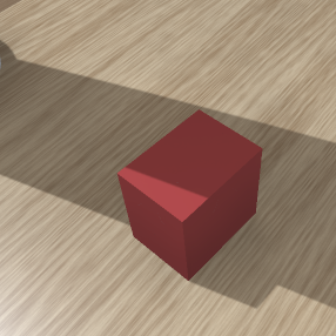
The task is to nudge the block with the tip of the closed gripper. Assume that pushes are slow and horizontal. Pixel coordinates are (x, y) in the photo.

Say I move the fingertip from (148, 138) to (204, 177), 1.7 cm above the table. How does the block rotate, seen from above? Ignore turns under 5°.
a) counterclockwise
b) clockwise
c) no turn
b
